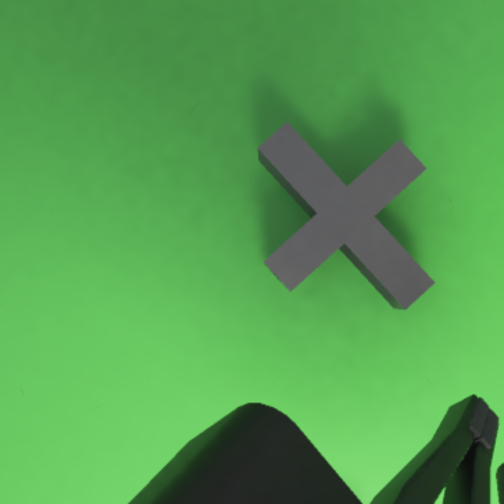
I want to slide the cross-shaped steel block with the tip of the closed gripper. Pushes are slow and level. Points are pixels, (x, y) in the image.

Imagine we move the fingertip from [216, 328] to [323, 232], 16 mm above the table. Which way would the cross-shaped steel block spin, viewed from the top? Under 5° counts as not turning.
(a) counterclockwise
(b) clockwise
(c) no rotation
c
